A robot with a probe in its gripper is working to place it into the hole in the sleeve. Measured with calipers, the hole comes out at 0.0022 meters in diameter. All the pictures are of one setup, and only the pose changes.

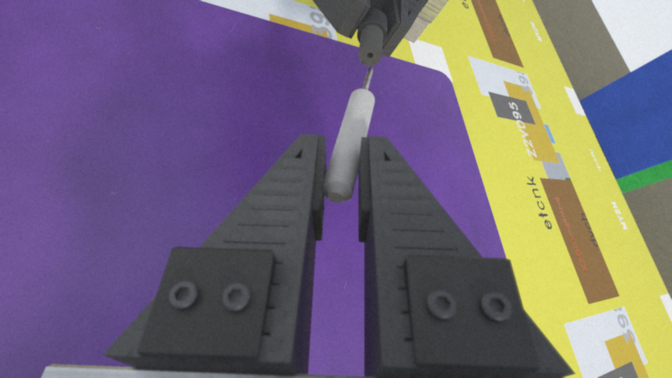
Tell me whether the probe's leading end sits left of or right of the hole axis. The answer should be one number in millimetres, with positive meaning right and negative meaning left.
0.8
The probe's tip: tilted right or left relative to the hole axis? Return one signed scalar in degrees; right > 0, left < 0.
6
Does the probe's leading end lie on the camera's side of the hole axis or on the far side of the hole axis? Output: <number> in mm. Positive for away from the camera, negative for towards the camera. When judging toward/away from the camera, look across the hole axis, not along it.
0.4
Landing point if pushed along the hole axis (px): (372, 56)
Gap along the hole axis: 6.1 mm

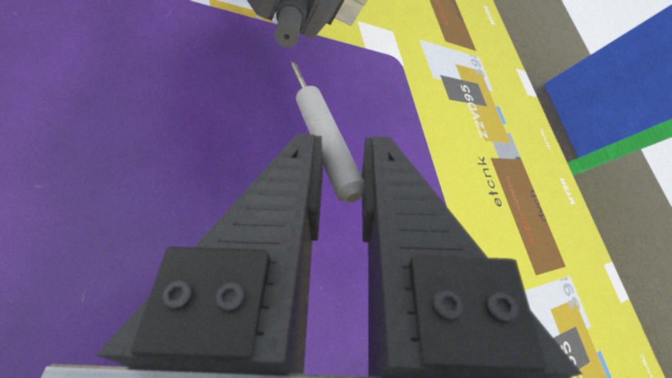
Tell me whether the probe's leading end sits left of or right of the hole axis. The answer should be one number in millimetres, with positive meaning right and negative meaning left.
3.6
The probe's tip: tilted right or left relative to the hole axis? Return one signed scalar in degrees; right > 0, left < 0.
-20
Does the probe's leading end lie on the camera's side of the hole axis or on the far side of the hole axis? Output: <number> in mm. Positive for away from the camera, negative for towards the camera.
0.2
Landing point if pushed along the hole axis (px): (295, 39)
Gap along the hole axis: 13.1 mm

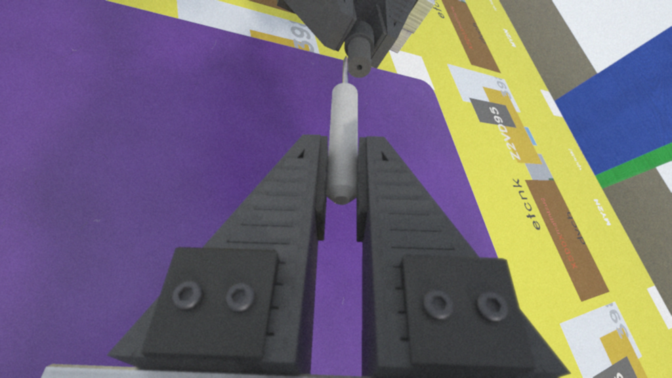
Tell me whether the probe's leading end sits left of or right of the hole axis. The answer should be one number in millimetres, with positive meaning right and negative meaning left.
-4.8
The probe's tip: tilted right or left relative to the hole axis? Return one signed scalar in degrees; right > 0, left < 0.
0
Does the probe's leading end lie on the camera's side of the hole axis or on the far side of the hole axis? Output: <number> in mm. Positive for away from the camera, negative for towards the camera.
-5.0
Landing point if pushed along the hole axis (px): (346, 54)
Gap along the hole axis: 0.9 mm
